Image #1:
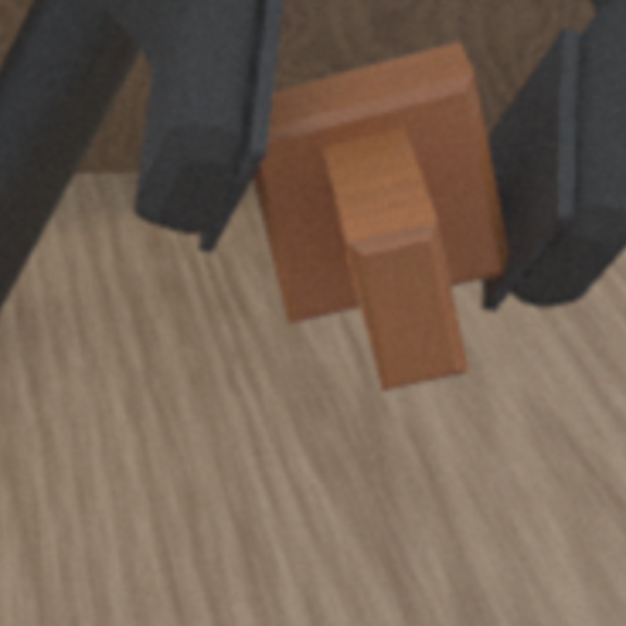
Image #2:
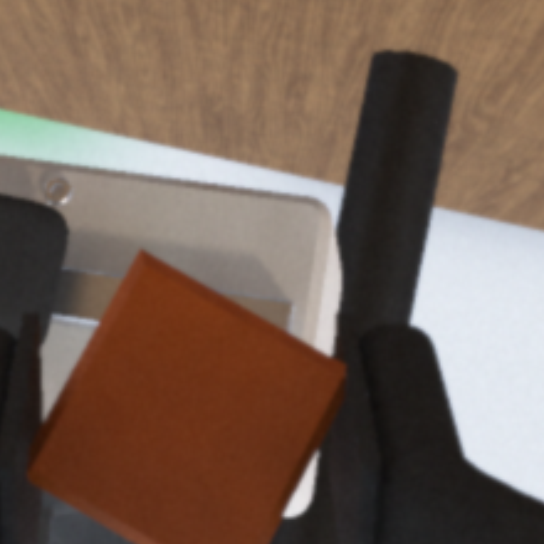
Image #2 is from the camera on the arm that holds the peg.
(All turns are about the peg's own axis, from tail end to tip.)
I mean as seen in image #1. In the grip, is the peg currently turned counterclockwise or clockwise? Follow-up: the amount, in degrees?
Counterclockwise, 29°
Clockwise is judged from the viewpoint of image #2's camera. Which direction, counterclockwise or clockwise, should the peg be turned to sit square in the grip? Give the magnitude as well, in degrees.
Counterclockwise, 29°
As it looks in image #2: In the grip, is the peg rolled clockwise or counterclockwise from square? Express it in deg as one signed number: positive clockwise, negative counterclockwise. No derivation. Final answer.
29
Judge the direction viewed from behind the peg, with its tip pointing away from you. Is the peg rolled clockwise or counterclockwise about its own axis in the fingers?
Clockwise
